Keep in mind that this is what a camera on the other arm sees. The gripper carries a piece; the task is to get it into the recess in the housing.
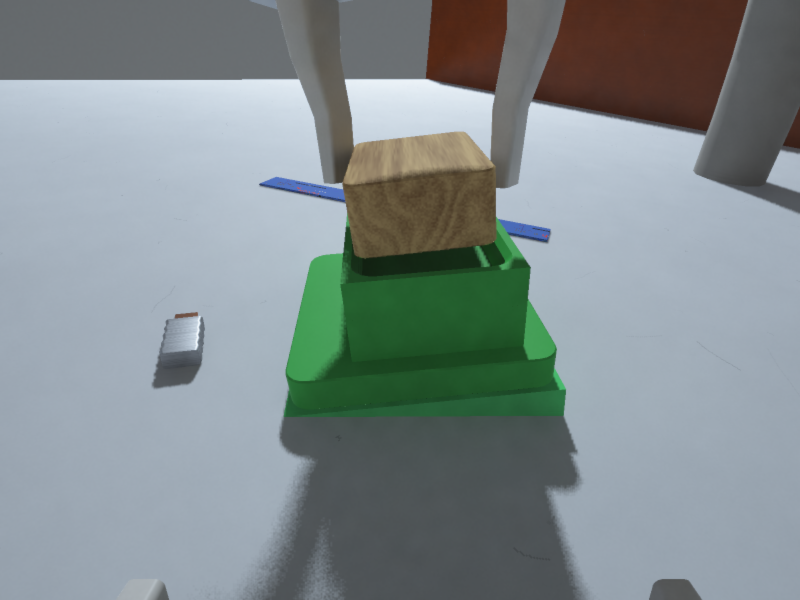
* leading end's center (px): [419, 217]
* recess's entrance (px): [422, 226]
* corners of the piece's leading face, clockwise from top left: [364, 198], [466, 186], [497, 243], [355, 259]
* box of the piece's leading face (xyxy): [355, 186, 497, 259]
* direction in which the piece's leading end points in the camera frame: [0.10, 0.86, 0.49]
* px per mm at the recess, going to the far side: 1.1
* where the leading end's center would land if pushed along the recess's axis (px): [420, 226]
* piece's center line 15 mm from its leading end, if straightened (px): [417, 172]
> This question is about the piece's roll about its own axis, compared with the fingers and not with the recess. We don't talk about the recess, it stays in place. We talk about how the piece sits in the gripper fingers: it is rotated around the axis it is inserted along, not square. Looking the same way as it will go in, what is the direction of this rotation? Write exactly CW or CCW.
CCW
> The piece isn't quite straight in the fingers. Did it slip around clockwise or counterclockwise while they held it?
It slipped around counterclockwise, 29 degrees.
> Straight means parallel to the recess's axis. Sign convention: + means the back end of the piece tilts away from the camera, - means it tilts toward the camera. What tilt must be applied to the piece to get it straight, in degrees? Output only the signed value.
-2
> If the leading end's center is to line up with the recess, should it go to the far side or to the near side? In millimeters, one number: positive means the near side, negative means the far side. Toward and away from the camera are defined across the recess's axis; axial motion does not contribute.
0.2
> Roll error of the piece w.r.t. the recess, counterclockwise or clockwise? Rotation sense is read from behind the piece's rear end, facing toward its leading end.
clockwise
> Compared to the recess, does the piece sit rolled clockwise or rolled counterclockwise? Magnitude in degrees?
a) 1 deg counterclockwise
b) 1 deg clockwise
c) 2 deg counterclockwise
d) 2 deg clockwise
d
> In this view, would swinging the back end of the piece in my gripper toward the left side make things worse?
Yes
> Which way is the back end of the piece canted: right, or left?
It's canted left.
